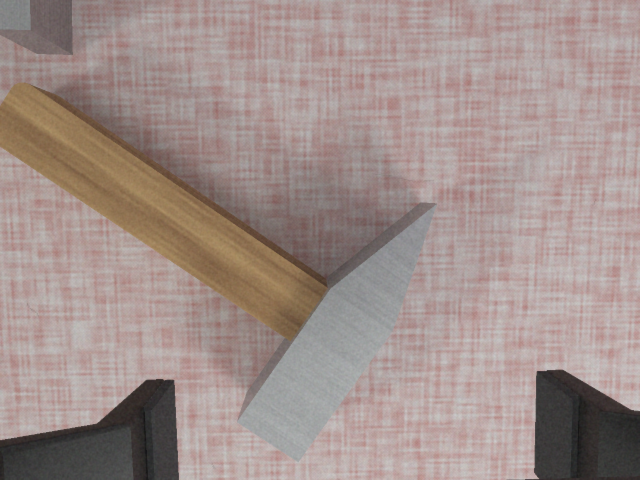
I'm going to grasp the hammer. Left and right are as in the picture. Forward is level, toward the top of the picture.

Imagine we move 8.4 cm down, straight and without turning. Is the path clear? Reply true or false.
true
